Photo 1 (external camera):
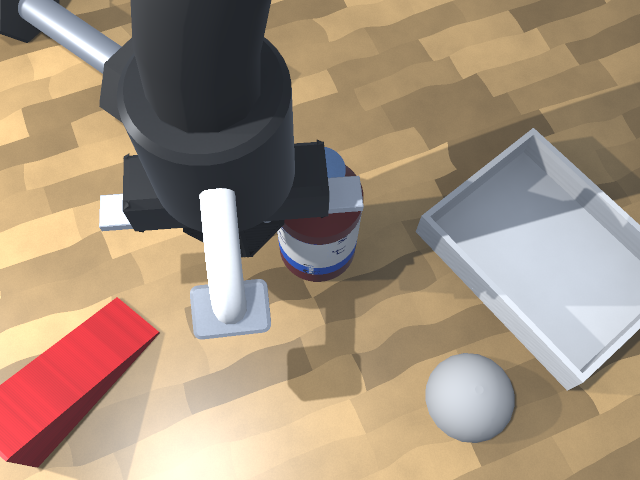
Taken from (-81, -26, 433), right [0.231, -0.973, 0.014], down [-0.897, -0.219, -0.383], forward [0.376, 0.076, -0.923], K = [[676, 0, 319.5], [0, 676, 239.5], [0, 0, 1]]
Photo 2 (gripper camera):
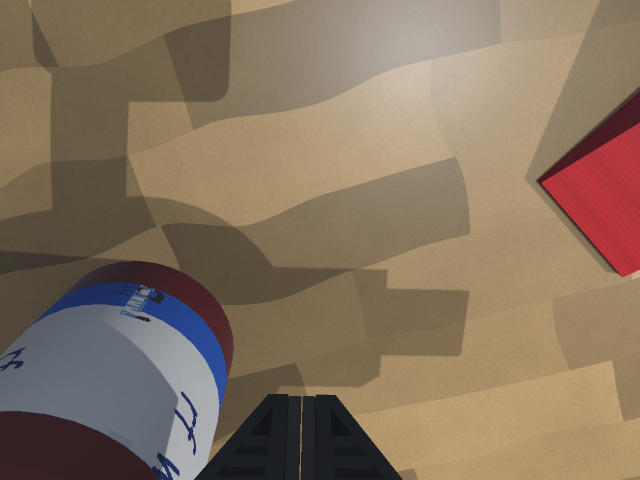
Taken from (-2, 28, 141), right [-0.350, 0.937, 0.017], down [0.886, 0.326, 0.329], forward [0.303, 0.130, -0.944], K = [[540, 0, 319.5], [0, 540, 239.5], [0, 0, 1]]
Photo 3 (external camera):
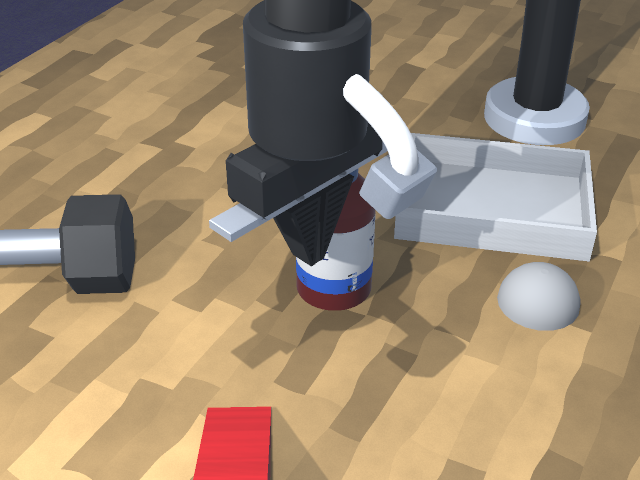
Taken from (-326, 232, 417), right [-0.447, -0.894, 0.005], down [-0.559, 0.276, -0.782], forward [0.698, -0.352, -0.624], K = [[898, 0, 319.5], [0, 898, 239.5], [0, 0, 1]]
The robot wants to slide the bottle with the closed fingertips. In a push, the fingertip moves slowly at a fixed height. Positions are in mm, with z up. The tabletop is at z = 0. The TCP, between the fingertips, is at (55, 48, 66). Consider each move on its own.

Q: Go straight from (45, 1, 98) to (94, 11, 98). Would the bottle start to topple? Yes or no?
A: Yes

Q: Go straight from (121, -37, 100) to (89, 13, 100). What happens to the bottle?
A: It starts to tip over.

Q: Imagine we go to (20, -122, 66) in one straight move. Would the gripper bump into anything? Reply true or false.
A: false
